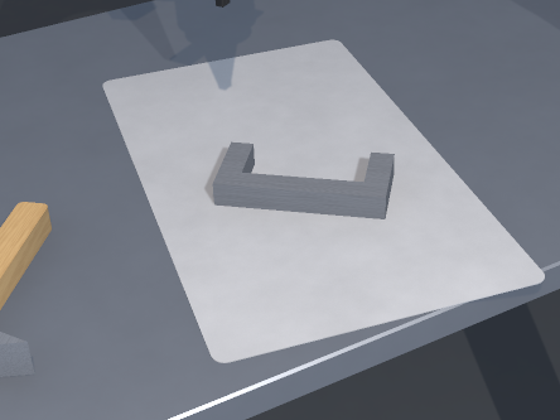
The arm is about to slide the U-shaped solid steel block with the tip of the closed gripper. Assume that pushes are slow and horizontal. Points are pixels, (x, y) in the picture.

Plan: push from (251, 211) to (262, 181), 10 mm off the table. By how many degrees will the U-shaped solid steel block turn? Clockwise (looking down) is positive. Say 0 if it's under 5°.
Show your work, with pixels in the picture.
In the picture, it goes mostly up.
The center of mass is at (303, 185).
The push's line passes left of the center of mass.
Pushing up, left of the center of mass, turns it clockwise.
Answer: 18
